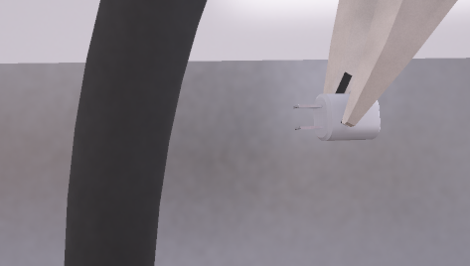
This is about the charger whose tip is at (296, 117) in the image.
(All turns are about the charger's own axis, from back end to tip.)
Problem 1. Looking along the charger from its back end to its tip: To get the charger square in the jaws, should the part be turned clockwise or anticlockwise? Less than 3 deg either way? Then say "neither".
anticlockwise
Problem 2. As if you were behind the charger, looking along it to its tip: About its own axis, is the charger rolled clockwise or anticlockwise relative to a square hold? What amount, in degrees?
clockwise, 13.0 deg
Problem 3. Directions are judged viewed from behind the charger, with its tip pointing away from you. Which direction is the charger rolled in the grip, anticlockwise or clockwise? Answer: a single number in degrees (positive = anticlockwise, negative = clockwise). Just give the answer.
-13.0
